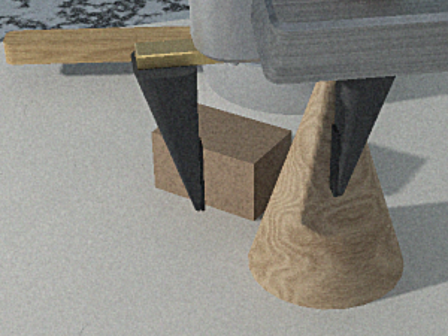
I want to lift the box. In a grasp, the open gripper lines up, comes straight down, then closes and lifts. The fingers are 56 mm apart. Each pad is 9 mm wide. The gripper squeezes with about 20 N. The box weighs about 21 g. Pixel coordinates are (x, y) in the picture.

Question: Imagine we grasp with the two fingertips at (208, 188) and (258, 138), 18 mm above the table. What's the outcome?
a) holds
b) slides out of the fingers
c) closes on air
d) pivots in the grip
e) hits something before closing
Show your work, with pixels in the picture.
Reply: Way in: clear.
The fingers overlap it by 17 mm from their tips.
Width at the pads: 39 mm
Once gripped, the pads press on it head-on.
Weight: about 21 g
Center of mass: (222, 159), 7 mm horizontally from the middle of where it's gripped
The pads can hold that.
Answer: a
